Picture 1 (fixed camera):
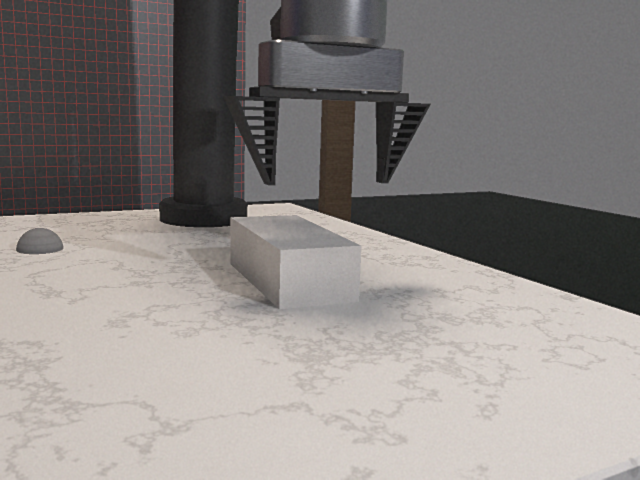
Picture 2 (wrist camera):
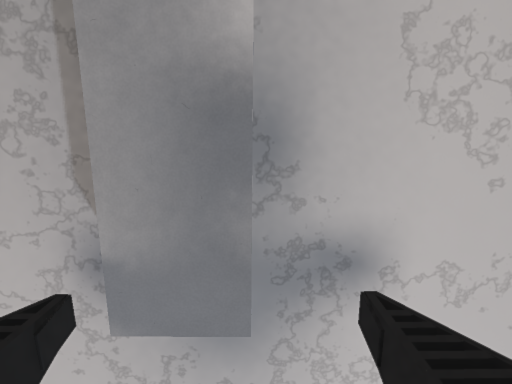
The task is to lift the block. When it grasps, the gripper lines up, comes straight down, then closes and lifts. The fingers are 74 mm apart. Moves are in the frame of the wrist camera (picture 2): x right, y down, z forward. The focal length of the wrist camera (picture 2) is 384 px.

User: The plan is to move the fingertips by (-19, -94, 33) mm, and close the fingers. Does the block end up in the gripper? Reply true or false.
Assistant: true
